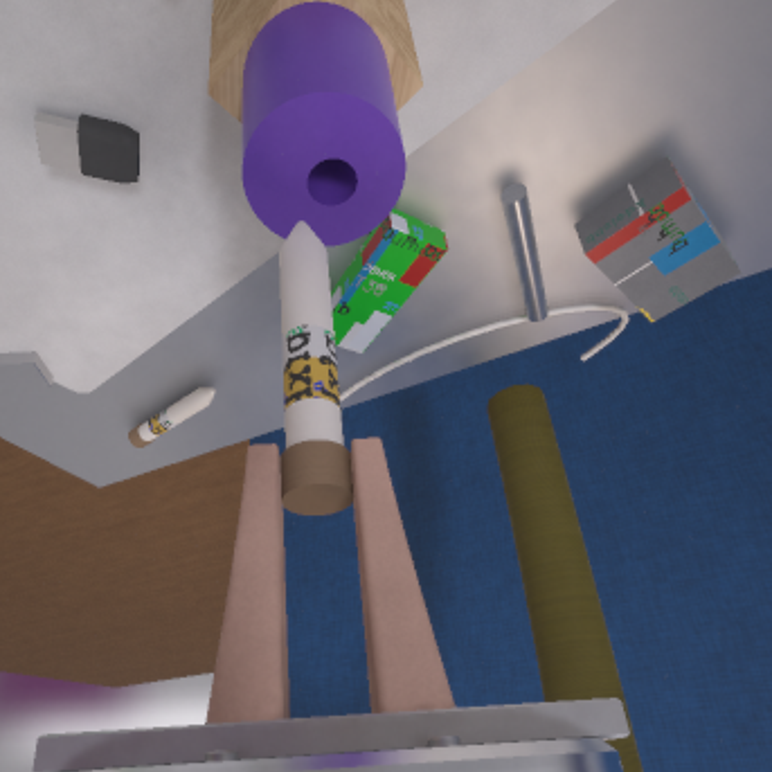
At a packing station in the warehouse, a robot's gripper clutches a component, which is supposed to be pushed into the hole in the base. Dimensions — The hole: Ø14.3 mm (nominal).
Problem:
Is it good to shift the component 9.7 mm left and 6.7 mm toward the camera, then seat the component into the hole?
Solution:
Not yet. That move goes the wrong way. Shift the component 9.7 mm right and 6.7 mm toward the camera. Then push it straight in.
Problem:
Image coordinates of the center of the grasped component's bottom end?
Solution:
[301, 226]
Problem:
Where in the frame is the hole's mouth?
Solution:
[332, 183]
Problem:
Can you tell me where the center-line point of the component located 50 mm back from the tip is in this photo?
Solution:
[309, 363]
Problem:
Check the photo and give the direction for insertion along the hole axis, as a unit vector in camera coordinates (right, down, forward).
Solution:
[-0.06, -0.90, 0.44]
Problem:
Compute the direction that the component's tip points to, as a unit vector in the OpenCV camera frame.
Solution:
[-0.06, -0.90, 0.44]
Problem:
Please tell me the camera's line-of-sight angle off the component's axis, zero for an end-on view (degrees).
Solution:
39°
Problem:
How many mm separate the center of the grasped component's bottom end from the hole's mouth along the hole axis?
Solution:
8.0 mm
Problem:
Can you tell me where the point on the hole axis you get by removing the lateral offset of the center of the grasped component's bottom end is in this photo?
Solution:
[334, 201]
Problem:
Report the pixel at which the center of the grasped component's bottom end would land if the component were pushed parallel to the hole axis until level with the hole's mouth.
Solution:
[300, 207]
